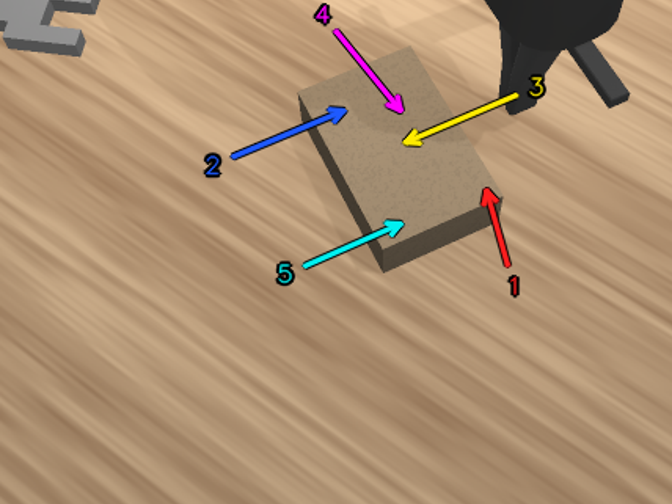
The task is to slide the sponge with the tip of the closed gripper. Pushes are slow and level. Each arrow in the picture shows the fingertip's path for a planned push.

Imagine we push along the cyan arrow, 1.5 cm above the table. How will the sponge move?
It slides, and turns counterclockwise by about 15° (seen from above).
